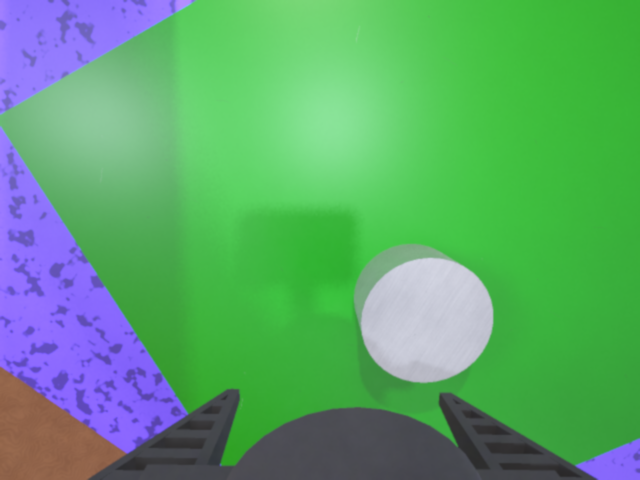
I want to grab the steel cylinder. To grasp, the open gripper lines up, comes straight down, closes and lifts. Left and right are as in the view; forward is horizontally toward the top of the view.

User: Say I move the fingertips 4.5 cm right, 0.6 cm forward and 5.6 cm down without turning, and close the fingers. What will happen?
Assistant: It's held firmly, and lifts cleanly.

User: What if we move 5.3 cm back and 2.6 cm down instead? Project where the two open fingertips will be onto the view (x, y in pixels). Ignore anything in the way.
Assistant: (256, 461) and (413, 463)

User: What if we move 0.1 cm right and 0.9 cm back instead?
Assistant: (243, 415) and (440, 418)
